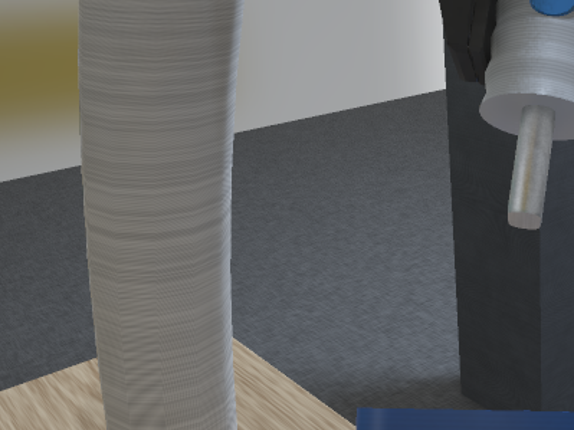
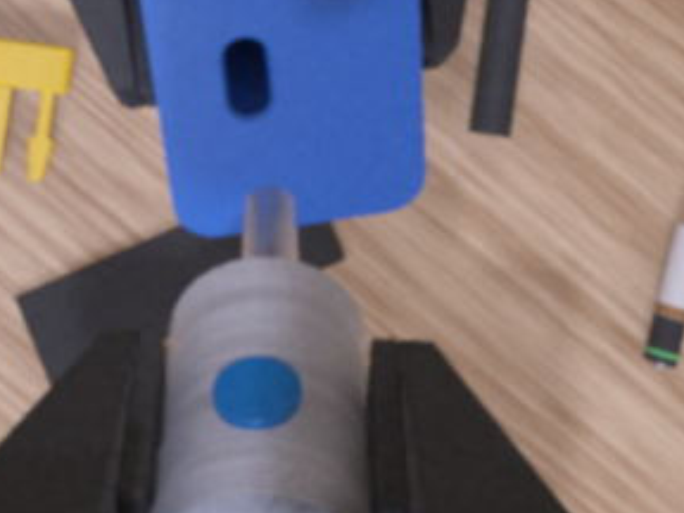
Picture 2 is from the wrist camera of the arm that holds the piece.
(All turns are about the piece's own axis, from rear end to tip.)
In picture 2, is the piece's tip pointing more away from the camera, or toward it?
away
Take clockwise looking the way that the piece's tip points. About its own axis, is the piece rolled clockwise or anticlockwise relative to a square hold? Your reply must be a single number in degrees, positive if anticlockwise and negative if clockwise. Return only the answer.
4
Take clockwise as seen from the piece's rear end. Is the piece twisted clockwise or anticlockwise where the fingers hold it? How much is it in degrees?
4° anticlockwise
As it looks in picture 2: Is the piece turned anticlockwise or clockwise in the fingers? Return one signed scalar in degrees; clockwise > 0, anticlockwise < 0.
-4
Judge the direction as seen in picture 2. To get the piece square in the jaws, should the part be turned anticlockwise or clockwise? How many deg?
4° clockwise
